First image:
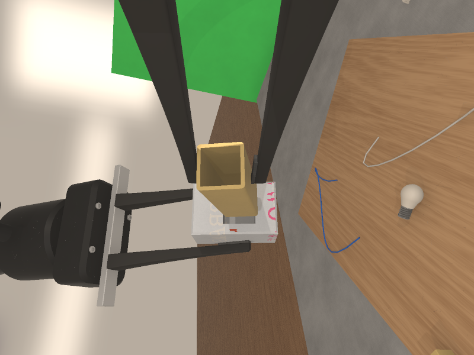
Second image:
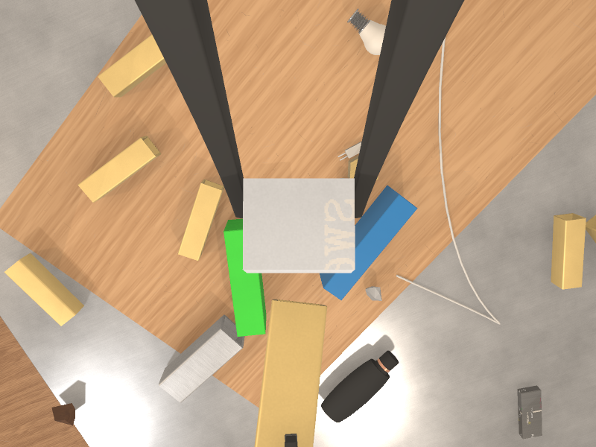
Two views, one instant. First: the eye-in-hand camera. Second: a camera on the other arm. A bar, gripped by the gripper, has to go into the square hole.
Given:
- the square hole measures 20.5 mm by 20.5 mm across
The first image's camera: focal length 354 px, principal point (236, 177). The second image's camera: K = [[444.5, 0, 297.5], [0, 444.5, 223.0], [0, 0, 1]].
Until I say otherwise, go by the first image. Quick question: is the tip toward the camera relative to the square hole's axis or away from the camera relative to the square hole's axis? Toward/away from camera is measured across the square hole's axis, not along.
away

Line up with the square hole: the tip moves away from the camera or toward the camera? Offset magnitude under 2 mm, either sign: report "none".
none

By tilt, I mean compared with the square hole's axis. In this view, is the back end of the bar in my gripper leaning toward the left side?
Yes

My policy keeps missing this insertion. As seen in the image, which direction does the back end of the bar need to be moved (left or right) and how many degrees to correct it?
Right, 6 degrees

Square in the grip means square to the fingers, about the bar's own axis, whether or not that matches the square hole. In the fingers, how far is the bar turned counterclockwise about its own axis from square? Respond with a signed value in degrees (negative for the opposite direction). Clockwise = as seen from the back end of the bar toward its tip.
1

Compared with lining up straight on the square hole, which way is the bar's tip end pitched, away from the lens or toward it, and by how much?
Away from the lens, 6°

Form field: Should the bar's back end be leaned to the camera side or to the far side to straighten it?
The back end should be leaned 6° to the far side.

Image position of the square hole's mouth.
(238, 208)

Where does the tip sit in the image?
(240, 200)

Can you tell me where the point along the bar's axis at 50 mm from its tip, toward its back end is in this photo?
(227, 178)

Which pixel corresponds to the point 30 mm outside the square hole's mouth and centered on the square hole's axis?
(237, 192)

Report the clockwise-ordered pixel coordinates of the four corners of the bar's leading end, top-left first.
(224, 184), (256, 183), (257, 215), (224, 217)

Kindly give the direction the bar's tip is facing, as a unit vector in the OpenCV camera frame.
[0.13, 0.26, 0.96]

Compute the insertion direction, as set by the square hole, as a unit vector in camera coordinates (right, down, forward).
[0.03, 0.37, 0.93]

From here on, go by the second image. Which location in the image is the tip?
(299, 302)

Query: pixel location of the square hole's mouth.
(296, 267)

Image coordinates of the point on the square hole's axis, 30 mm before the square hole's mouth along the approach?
(296, 348)

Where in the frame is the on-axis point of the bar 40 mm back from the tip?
(287, 413)

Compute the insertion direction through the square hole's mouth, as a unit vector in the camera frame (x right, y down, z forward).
[0.00, -1.00, 0.04]

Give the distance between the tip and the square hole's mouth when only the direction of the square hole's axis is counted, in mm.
13.1 mm

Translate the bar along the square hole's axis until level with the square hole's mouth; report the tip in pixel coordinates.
(299, 267)

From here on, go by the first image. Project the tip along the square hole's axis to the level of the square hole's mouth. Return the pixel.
(241, 206)
